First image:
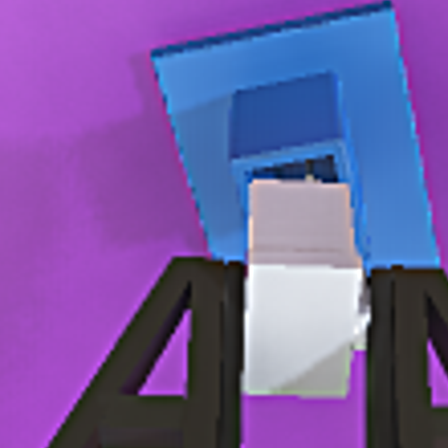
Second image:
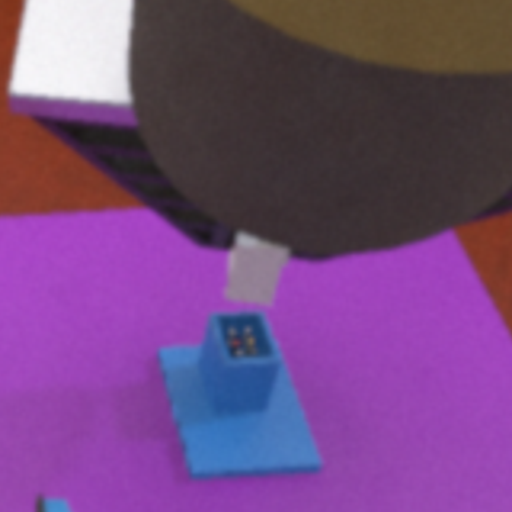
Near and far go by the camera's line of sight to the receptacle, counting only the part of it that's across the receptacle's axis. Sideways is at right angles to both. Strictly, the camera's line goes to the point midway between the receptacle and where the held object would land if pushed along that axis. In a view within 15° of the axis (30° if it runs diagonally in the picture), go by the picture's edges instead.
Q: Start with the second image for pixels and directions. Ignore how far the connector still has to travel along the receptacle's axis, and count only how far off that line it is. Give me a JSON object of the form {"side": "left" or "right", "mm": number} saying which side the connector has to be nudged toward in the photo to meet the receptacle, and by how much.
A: {"side": "right", "mm": 1.6}
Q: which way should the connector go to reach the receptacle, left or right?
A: right
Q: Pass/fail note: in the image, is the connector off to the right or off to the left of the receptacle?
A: Off to the left
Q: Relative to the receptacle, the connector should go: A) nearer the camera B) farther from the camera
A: A
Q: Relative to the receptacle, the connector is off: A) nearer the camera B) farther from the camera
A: B
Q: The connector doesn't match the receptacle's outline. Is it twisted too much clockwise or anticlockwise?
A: clockwise
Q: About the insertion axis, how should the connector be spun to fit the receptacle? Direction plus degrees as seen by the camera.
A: CCW 16°
